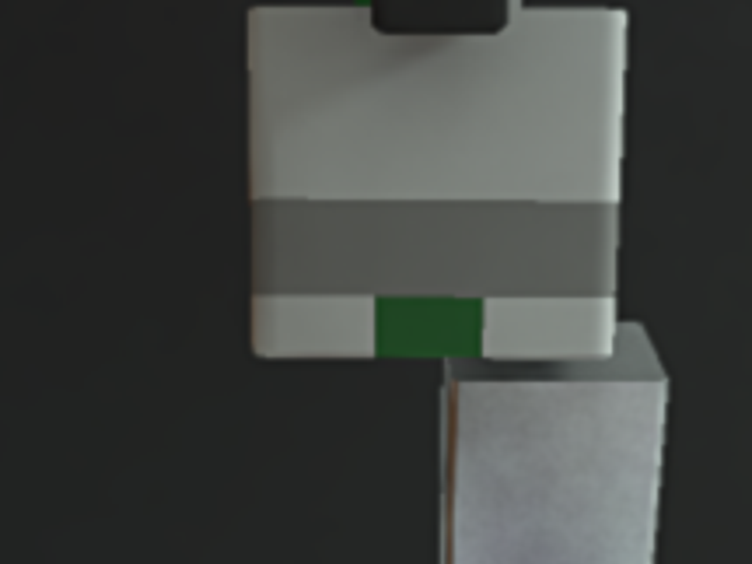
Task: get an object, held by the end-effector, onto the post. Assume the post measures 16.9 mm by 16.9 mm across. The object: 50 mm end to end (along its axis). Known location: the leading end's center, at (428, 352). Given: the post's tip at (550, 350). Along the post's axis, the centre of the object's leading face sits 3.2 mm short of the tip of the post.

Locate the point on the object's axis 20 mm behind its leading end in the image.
(431, 65)

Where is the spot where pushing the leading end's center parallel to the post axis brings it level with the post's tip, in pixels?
(427, 393)

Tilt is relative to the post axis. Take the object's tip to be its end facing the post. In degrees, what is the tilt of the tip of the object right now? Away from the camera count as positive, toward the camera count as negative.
-14.3°

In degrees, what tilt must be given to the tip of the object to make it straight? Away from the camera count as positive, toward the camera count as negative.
+14.3°

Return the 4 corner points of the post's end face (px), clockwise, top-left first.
(444, 322), (640, 322), (669, 381), (450, 381)

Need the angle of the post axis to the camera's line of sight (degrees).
74.0°

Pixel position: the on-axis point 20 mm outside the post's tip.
(562, 90)

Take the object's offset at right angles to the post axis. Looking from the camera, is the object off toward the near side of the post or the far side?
Near side

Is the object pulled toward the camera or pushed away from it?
pulled

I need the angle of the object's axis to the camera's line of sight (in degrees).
88.2°
